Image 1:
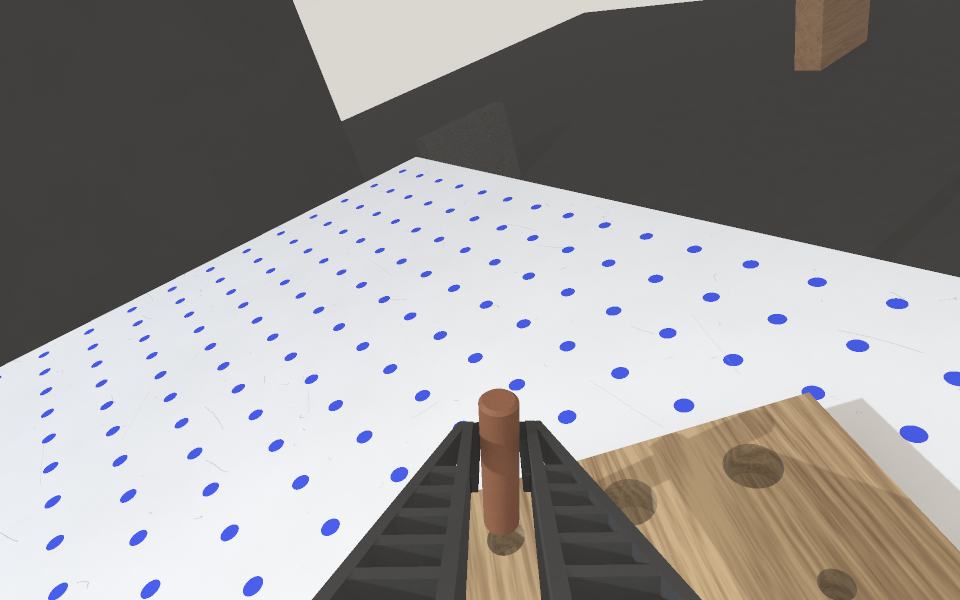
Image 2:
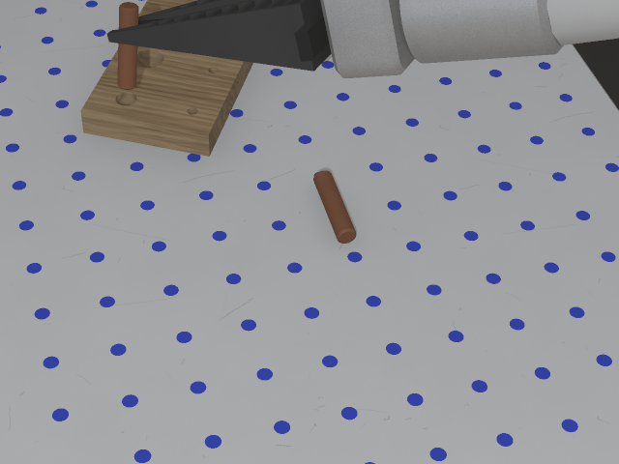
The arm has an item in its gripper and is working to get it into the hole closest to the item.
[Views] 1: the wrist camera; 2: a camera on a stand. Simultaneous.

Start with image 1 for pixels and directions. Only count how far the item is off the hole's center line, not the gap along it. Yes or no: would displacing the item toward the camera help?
No
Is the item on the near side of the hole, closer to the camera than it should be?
Yes
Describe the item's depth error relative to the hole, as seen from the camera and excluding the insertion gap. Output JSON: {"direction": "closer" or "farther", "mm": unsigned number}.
{"direction": "closer", "mm": 0.7}
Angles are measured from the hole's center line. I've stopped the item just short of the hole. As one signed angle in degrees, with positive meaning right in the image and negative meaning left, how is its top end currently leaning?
12.9°
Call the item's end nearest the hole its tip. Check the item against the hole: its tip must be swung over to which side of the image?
Right
